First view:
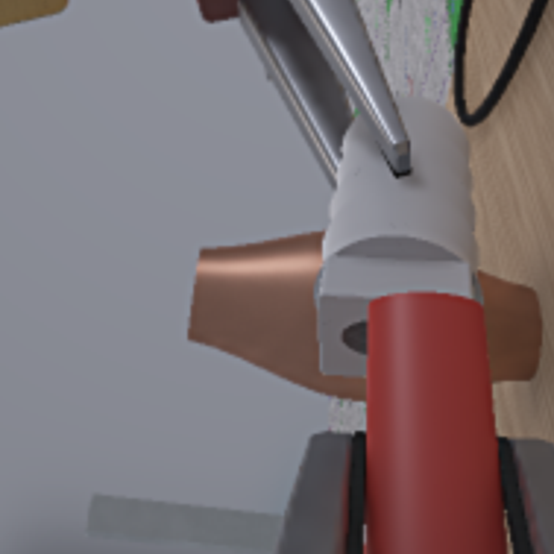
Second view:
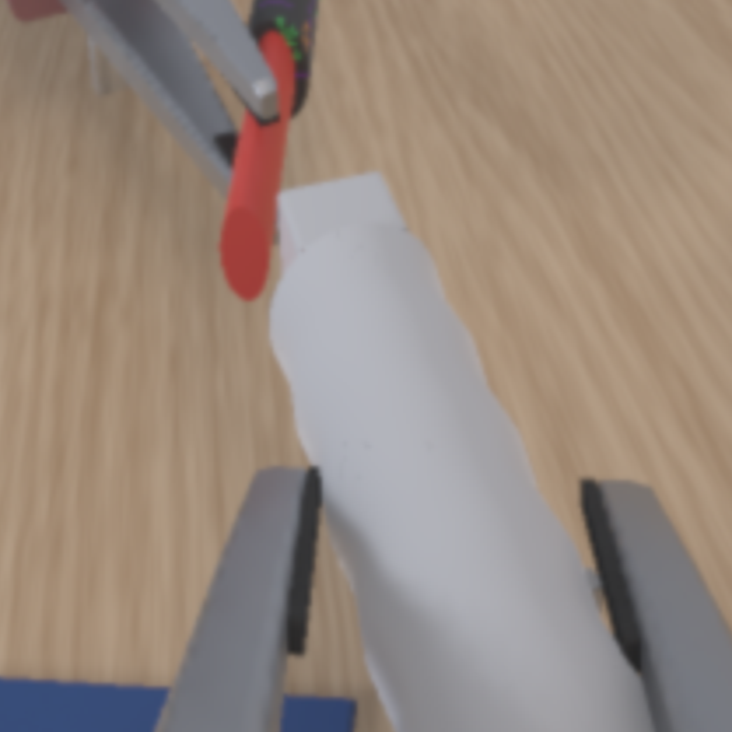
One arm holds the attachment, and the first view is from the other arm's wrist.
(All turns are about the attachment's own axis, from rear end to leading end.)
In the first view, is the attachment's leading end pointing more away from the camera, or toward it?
Toward

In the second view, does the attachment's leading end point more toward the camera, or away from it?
Away
